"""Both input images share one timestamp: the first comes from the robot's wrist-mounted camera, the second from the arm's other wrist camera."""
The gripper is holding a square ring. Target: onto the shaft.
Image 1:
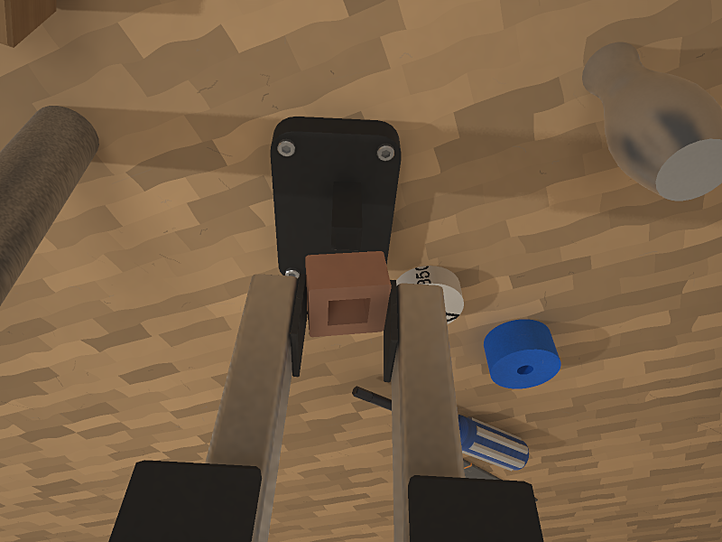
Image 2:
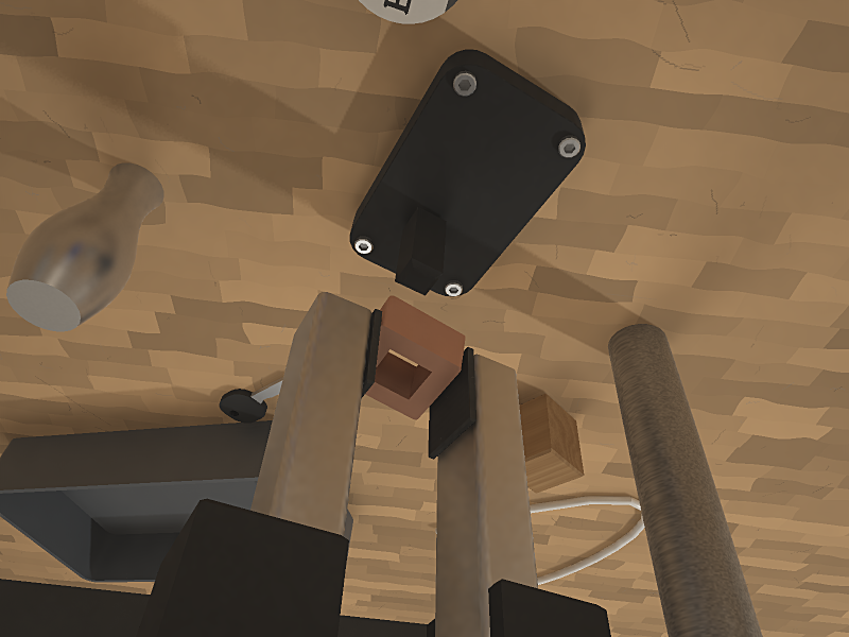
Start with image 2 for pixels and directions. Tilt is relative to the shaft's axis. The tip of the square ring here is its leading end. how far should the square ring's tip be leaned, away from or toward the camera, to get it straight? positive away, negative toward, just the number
-6°
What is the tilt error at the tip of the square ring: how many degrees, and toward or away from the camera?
6° away from the camera
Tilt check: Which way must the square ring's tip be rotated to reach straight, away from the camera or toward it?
The tip must be rotated 6° toward the camera.
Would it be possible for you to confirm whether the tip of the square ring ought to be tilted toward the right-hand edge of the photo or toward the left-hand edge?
It ought to be tilted toward the left-hand edge.
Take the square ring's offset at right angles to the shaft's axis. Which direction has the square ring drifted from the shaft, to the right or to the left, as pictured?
It has drifted to the left.
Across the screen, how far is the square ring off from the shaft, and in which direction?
0.7 mm to the left
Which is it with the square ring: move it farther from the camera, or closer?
Move it closer to the camera, 3.8 mm.
